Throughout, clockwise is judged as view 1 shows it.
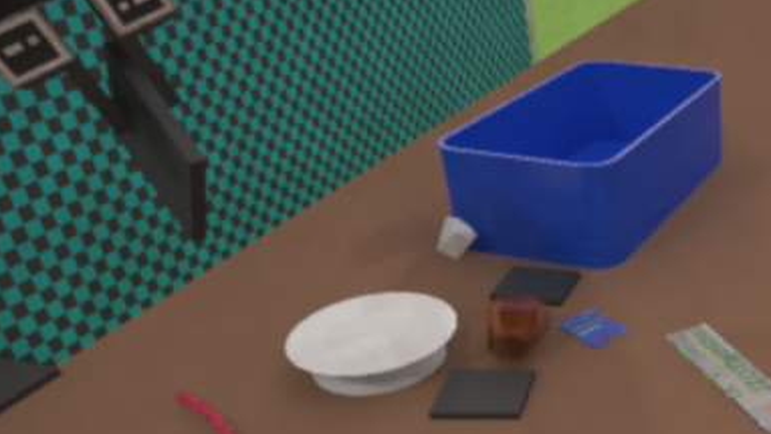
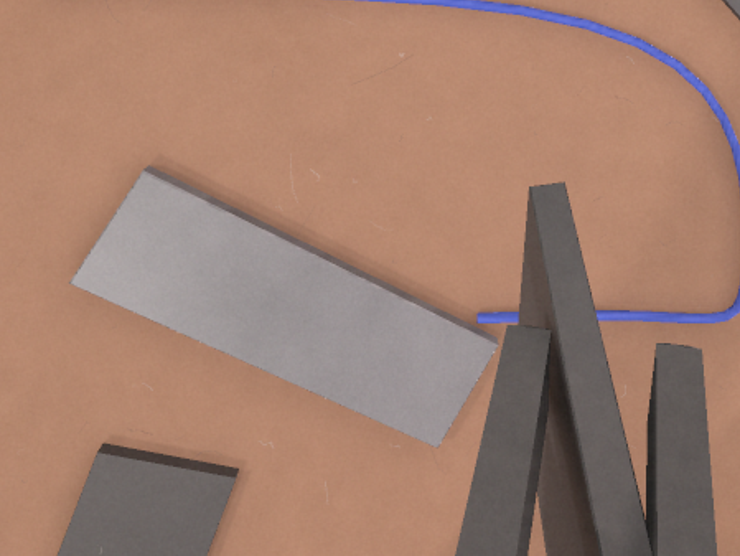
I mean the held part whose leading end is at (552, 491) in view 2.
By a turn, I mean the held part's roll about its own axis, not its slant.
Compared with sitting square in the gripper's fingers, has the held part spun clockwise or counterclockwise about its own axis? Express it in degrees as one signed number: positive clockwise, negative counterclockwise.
+19
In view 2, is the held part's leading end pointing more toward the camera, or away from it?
Away
